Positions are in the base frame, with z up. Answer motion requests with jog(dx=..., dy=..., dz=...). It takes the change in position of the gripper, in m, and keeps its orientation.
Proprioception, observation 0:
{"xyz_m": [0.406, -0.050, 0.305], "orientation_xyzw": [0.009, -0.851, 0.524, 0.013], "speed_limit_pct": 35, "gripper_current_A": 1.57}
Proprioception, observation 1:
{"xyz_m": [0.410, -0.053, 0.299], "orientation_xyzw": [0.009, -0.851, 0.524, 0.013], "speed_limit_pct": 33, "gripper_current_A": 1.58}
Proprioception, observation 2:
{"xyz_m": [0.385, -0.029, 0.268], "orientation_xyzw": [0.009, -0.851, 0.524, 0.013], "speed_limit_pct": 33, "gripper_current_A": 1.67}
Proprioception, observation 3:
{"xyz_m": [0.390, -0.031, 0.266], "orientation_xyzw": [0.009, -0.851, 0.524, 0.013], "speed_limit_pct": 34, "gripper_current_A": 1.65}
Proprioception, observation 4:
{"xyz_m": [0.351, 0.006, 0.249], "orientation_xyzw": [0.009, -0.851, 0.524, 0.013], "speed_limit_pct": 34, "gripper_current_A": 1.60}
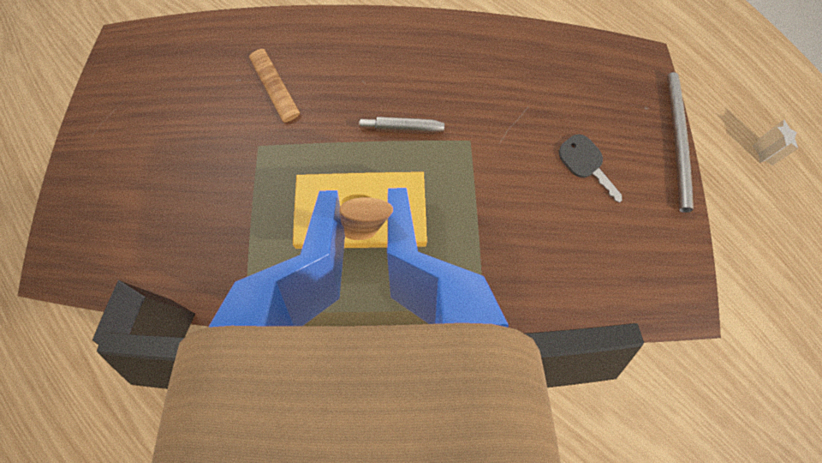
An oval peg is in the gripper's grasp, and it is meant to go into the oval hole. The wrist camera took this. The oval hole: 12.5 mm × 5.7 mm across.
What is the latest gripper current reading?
1.60 A

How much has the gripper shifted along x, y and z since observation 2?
[-0.034, 0.035, -0.019]

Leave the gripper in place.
jog(dx=0.000, dy=0.000, dz=0.000)
